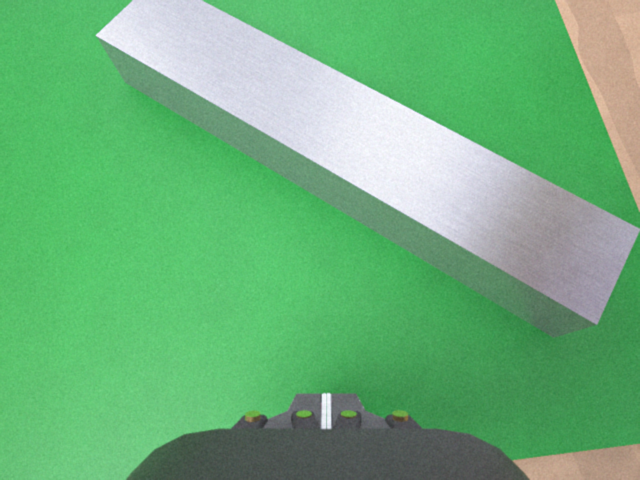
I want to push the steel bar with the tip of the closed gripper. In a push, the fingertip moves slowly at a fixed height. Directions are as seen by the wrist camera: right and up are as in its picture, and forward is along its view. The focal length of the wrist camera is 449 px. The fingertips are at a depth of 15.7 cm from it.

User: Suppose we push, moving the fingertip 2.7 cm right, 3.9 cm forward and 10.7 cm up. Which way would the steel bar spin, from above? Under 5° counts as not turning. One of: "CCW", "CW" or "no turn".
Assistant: CCW
